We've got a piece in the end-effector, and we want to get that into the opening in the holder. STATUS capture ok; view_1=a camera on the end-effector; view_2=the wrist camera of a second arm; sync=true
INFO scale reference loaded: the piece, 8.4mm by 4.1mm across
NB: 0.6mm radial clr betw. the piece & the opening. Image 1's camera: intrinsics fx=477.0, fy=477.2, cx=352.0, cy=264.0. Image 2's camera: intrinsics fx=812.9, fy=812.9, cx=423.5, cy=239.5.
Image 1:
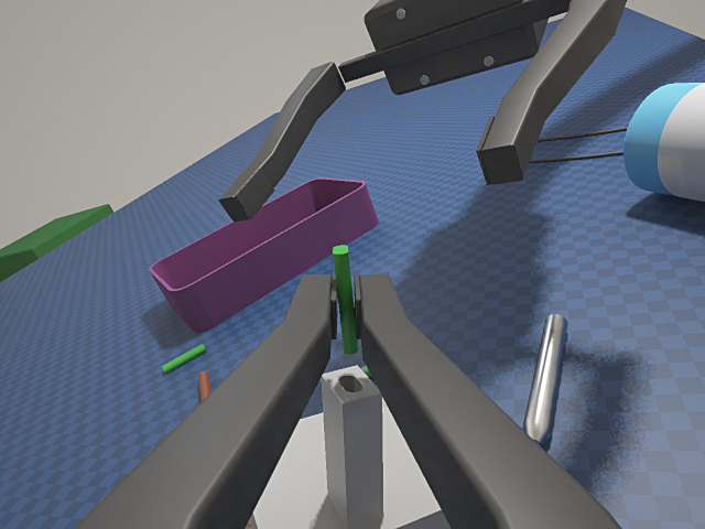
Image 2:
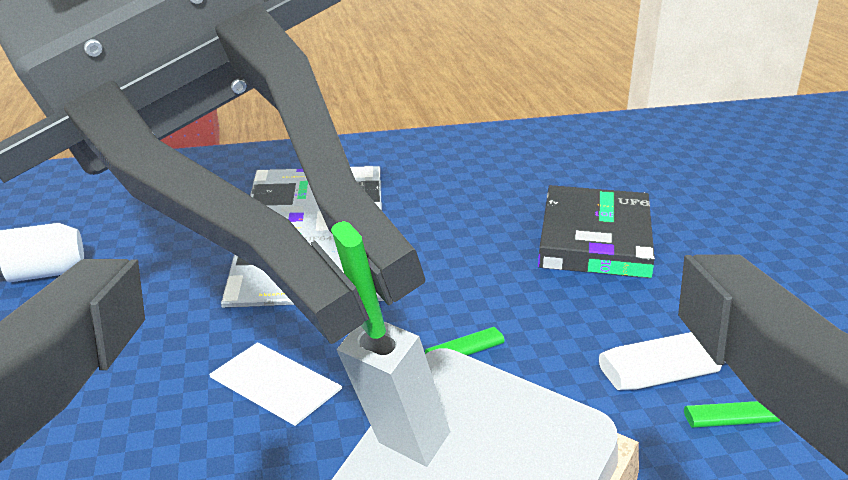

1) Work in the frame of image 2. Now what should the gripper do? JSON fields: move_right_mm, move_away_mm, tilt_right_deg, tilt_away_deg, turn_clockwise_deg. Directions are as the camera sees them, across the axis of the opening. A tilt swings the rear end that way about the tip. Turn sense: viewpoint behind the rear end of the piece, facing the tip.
{"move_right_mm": -0.3, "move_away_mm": 3.0, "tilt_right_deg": -4, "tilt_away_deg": 0, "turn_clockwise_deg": -23}
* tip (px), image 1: (351, 347)
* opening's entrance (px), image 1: (350, 382)
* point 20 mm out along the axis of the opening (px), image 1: (348, 317)
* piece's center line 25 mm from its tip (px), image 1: (342, 263)
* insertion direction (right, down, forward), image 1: [0.03, 0.95, 0.31]
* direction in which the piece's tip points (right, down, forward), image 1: [0.09, 0.95, 0.30]
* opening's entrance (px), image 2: (377, 341)
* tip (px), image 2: (371, 325)
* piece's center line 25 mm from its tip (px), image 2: (350, 247)
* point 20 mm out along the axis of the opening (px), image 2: (355, 287)
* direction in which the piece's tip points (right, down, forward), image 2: [0.13, 0.71, 0.69]
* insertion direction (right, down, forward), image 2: [0.19, 0.68, 0.70]
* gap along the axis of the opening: 10 mm
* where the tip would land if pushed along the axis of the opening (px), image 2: (381, 350)
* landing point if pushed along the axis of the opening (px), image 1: (352, 376)

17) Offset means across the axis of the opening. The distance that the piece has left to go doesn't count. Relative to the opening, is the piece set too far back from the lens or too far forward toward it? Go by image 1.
Too far back from the lens, 3 mm.

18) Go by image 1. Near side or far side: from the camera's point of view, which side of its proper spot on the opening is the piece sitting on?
Far side
